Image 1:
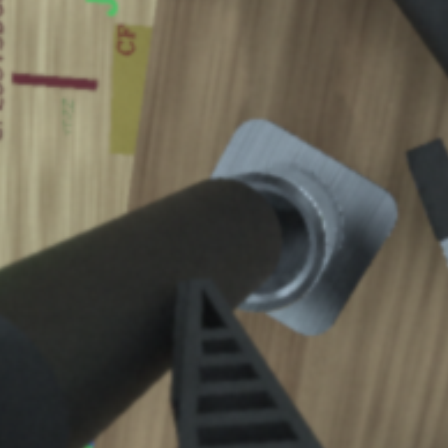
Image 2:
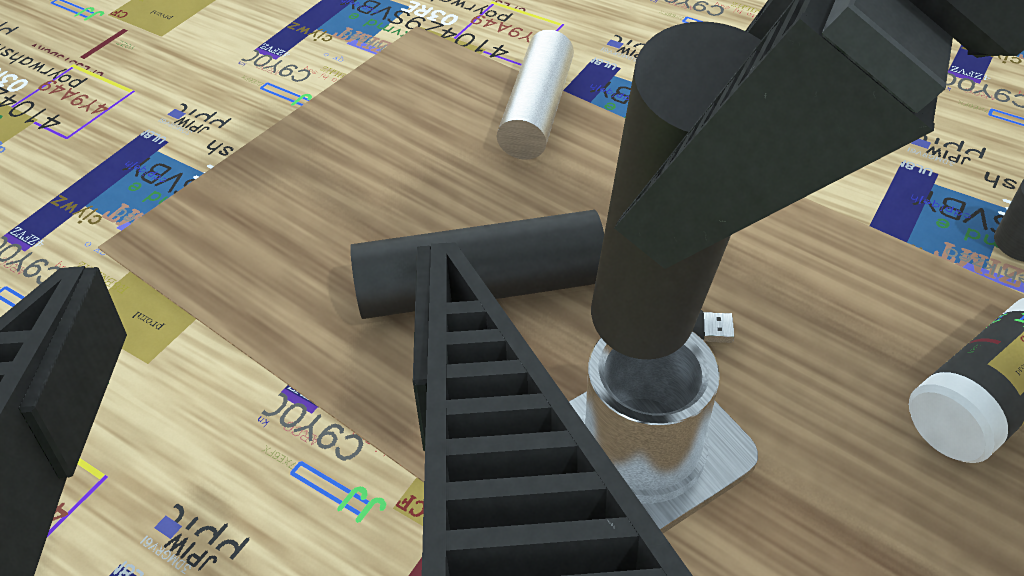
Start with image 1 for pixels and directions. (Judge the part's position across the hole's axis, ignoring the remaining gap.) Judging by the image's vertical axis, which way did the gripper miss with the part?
Up
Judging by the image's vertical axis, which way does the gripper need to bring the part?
Down
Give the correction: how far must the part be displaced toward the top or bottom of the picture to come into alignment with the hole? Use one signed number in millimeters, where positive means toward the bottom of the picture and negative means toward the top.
+5.0 mm
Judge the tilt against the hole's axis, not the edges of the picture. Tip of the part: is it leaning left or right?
Right.
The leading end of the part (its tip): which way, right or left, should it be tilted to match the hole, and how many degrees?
Left, 9.0°
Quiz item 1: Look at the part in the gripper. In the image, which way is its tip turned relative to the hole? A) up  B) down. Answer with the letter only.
A
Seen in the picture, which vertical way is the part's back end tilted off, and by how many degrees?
Down, 7.1°
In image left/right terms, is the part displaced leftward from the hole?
Yes
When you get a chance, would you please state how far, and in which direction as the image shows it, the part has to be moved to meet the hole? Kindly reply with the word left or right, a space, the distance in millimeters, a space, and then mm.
right 3.3 mm
